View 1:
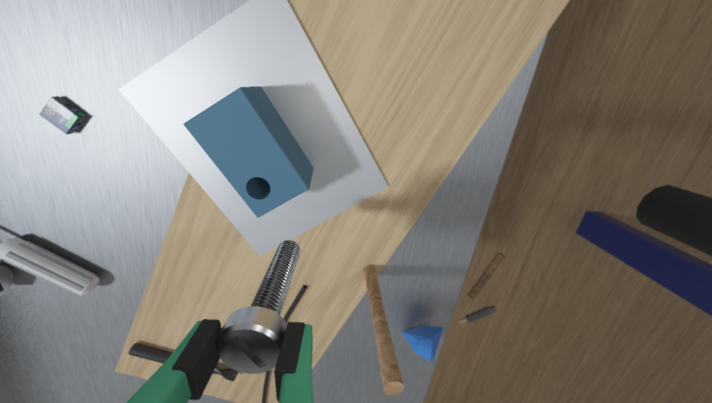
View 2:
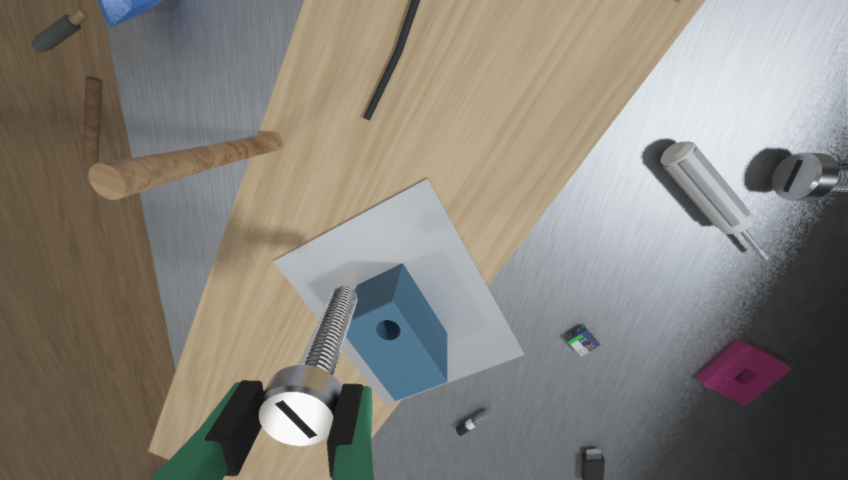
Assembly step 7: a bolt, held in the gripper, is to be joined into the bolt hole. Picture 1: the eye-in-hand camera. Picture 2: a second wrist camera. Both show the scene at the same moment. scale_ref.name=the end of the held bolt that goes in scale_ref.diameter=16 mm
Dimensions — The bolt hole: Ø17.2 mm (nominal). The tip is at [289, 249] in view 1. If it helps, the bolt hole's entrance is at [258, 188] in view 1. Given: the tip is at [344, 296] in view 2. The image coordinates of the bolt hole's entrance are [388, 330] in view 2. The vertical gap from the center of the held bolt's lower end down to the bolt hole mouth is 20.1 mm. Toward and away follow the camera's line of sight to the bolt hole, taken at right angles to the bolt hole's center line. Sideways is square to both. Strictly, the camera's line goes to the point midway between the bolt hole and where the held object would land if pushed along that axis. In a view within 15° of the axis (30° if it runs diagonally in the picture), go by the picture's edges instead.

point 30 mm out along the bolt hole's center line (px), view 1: [246, 205]
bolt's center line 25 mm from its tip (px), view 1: [281, 270]
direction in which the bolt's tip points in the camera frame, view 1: [-0.01, -0.39, 0.92]
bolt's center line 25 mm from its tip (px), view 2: [334, 322]
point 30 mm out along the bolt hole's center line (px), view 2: [380, 361]
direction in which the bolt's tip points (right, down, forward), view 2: [-0.01, -0.39, 0.92]
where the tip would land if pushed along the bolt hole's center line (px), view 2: [353, 279]
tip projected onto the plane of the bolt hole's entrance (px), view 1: [293, 235]

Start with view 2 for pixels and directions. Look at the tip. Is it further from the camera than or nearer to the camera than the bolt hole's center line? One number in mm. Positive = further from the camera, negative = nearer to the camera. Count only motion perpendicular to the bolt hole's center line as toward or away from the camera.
-29.0

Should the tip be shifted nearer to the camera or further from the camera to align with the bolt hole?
further

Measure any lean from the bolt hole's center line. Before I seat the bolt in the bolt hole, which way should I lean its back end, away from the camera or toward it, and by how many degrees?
Away from the camera, by 1.6 degrees.

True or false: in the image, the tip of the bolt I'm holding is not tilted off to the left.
False

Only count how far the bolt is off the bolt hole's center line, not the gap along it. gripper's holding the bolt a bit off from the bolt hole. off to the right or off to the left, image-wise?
to the left

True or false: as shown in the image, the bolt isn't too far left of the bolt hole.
False

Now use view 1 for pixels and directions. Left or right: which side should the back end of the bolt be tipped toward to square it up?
Right
